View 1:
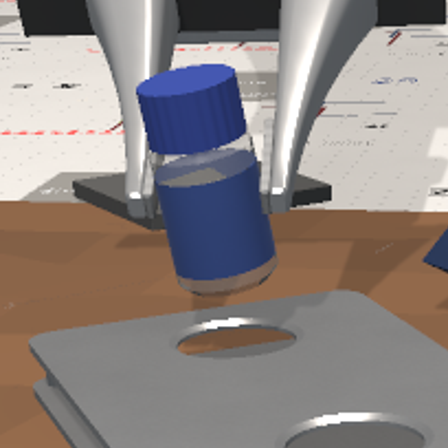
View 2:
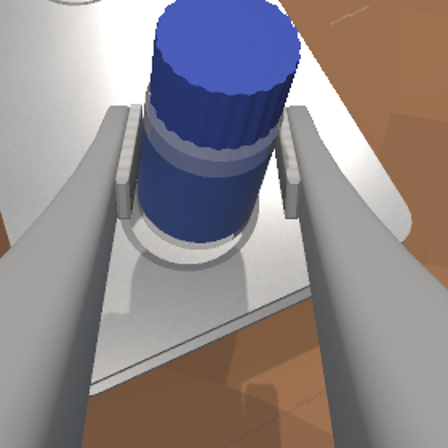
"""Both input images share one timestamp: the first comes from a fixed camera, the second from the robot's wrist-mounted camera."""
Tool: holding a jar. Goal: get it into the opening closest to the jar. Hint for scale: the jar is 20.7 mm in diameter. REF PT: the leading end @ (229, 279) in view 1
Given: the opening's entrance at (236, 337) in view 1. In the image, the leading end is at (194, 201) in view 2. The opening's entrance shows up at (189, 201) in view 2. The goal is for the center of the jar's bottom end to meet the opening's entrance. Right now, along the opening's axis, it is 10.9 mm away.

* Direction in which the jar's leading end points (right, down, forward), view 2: [-0.12, 0.64, 0.76]
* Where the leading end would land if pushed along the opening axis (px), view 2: (195, 224)
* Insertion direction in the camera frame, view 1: [0.03, 0.96, 0.28]
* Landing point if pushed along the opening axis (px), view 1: (233, 331)
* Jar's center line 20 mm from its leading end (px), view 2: (207, 137)
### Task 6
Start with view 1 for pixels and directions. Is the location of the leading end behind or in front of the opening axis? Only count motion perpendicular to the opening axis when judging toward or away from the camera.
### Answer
Behind
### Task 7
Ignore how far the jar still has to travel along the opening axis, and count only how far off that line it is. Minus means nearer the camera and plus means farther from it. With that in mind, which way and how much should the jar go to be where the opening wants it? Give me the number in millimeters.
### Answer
-5 mm
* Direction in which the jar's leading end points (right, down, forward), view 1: [0.15, 0.91, 0.40]
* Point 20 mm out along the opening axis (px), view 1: (230, 242)
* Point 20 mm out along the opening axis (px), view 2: (186, 155)
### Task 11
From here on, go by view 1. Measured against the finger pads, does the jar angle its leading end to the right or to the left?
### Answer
Right
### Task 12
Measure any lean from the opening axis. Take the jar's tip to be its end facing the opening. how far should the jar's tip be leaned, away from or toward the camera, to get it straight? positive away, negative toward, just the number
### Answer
-7°
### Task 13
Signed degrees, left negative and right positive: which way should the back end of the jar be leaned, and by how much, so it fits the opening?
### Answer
+8°
